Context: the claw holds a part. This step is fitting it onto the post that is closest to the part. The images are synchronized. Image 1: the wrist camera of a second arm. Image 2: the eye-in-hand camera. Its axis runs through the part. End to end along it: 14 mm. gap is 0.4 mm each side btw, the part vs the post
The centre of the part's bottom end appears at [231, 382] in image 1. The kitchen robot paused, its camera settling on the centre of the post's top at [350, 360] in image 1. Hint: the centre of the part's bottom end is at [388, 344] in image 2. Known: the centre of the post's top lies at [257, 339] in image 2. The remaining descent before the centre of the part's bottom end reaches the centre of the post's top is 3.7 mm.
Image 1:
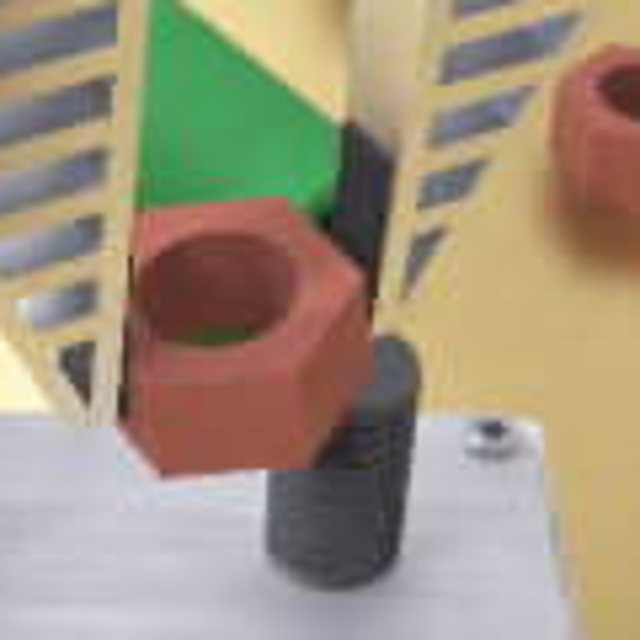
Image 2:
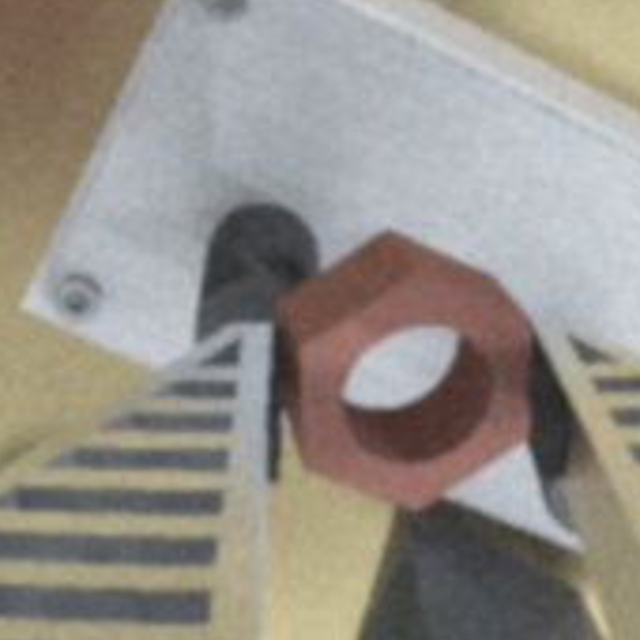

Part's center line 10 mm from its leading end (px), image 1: [220, 313]
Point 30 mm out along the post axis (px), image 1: [370, 129]
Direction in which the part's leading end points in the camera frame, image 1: [0.19, 0.62, 0.76]
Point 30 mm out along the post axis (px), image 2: [248, 472]
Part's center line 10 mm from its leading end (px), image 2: [410, 382]
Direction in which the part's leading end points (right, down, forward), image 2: [-0.18, -0.29, 0.94]
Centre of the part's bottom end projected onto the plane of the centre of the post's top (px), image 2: [386, 330]
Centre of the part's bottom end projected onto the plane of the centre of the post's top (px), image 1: [229, 409]
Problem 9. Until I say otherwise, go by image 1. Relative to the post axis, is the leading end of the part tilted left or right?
Right
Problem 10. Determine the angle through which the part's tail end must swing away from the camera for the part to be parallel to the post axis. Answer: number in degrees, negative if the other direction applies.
6
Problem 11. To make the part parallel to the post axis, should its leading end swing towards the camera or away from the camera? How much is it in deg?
6 degrees towards
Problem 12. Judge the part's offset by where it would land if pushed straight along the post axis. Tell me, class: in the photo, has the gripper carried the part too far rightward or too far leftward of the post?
It has carried it too far leftward.
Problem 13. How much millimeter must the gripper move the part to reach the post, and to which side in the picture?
12.2 mm to the right
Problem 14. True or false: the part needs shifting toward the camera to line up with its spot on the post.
False
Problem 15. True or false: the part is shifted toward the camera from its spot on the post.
True
